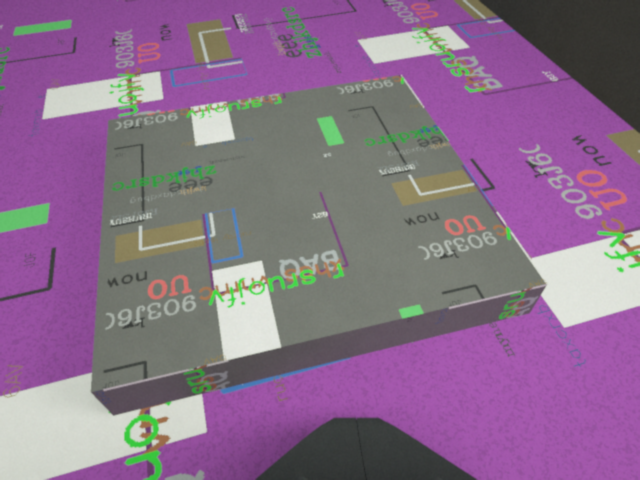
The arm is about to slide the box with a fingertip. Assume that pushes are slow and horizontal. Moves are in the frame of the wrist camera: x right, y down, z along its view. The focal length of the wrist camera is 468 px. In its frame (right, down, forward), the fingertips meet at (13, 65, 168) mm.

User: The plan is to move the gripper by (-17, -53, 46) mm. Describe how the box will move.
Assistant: It slides along with almost no turn.

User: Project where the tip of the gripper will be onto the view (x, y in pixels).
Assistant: (310, 266)

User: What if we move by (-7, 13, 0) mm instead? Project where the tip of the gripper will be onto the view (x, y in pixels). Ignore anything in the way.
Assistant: (335, 459)

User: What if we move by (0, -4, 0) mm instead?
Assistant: (356, 409)

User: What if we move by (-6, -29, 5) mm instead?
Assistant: (337, 339)

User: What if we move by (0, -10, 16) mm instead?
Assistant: (353, 380)
